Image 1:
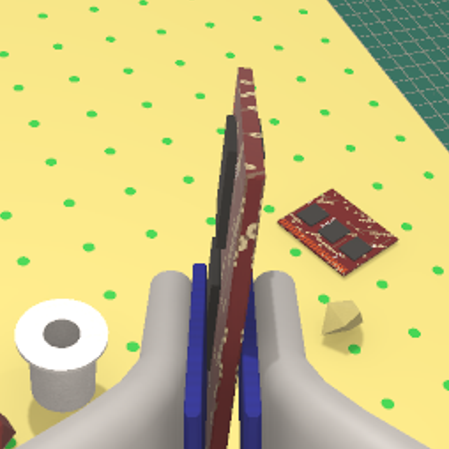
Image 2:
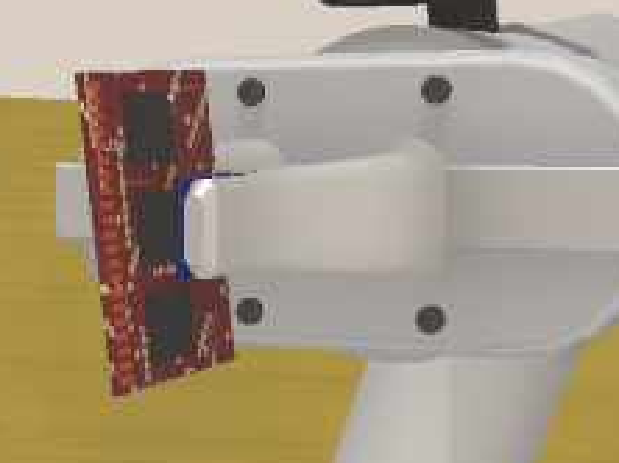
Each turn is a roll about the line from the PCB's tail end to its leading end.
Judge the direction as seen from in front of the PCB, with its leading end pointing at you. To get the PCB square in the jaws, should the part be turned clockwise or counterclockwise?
Clockwise
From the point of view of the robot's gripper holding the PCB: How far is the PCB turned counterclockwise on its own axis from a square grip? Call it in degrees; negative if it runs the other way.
-7
